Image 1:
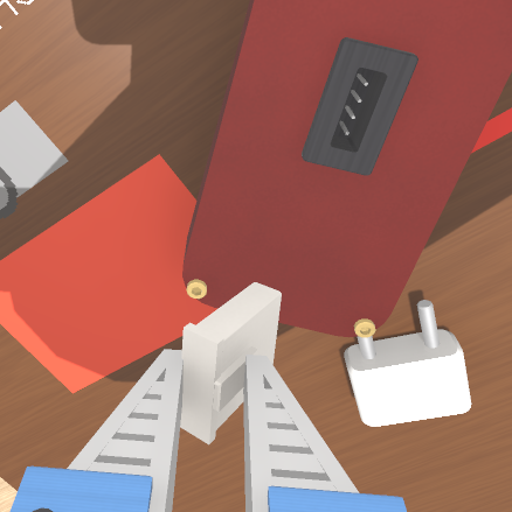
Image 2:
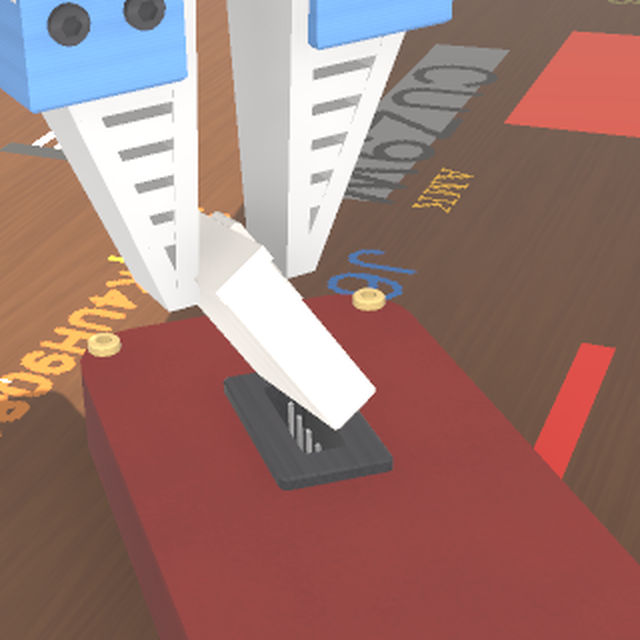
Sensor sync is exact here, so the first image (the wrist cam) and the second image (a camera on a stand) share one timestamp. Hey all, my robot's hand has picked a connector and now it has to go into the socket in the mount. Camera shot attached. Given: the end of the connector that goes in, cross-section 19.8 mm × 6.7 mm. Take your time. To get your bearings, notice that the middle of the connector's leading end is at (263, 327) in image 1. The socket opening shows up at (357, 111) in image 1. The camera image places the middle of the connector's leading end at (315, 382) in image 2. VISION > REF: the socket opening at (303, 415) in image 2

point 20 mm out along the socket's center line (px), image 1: (379, 142)
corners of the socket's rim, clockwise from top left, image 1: (358, 66), (388, 73), (357, 153), (329, 146)
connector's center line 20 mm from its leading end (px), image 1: (210, 374)
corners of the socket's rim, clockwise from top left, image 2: (262, 387), (303, 380), (348, 445), (303, 454)
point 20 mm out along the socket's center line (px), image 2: (300, 302)
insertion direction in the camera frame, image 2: [0.08, 0.93, 0.37]
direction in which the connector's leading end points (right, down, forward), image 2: [0.60, 0.70, 0.38]
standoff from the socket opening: 32.3 mm
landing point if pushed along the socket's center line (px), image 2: (320, 600)
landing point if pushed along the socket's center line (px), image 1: (256, 245)

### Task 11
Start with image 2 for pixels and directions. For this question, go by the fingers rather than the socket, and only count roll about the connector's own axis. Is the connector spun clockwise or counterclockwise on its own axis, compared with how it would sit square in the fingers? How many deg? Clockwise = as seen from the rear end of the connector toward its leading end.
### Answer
clockwise, 3°

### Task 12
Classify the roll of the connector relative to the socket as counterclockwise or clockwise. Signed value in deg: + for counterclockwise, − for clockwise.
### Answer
12

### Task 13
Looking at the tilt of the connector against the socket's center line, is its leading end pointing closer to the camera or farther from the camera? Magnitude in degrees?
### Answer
farther, 11°

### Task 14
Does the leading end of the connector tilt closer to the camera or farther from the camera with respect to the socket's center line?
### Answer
farther

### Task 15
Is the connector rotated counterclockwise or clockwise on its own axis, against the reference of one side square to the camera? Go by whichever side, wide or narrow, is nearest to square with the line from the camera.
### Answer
counterclockwise

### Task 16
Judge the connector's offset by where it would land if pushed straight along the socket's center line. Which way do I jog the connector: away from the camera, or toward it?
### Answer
away

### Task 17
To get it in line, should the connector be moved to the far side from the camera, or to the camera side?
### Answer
To the far side from the camera, 43.6 mm.

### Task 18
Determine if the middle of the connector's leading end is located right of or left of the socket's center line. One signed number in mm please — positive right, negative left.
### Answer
1.7

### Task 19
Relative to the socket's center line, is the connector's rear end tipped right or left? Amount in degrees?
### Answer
left, 31°

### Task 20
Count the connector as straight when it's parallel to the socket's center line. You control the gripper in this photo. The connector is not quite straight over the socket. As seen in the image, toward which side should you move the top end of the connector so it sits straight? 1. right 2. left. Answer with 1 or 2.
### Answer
1

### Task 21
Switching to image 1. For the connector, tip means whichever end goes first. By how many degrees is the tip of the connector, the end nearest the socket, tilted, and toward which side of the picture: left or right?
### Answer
27° to the right

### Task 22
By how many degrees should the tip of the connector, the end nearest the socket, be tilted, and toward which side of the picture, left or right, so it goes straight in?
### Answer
27° to the left
